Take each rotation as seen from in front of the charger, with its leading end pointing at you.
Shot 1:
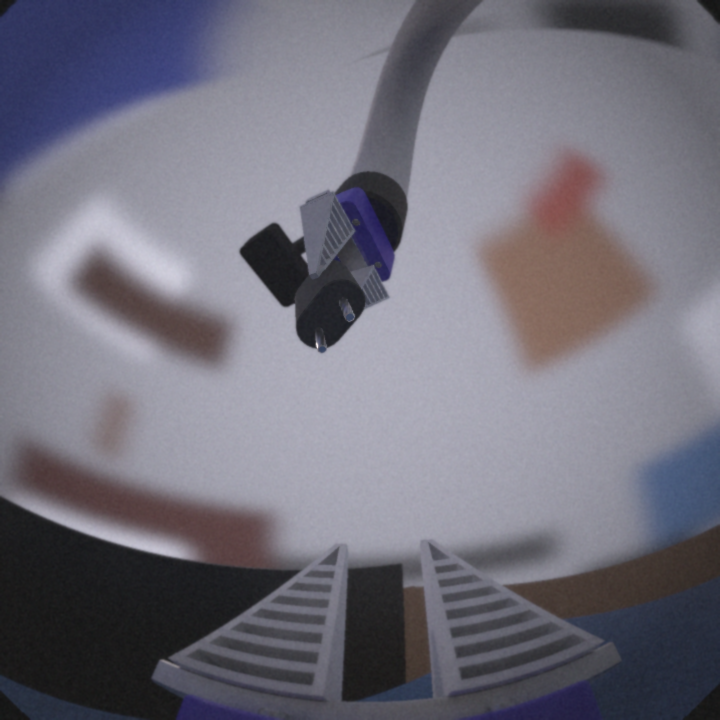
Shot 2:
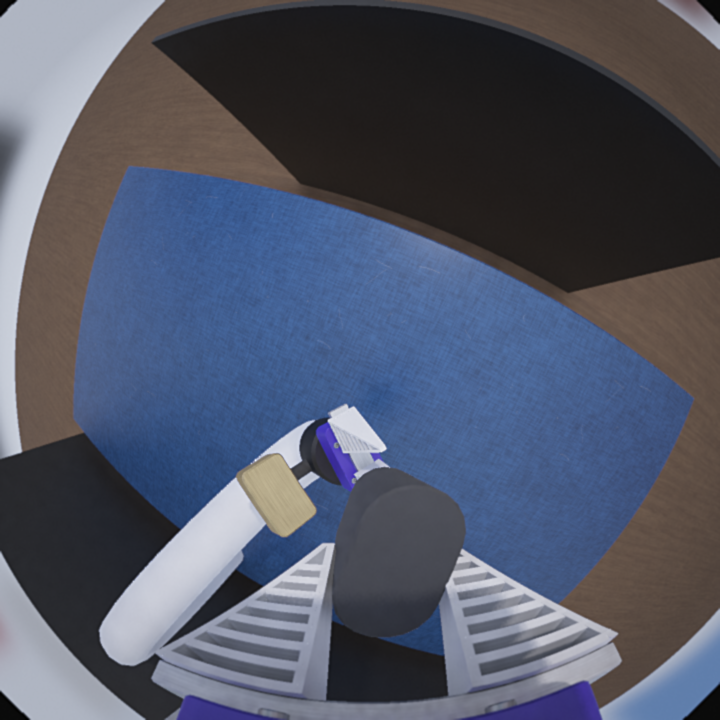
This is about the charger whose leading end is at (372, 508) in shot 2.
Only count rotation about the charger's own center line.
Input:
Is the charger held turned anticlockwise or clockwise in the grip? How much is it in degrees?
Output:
20.7° anticlockwise

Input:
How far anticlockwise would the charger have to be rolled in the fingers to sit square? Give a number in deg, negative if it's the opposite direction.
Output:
-20.7
